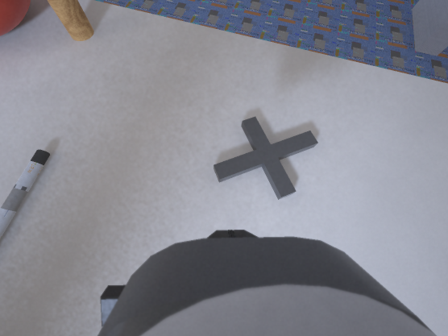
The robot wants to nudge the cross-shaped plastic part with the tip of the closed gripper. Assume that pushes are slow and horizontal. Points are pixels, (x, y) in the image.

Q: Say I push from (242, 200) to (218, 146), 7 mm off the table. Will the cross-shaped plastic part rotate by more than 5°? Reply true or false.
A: true
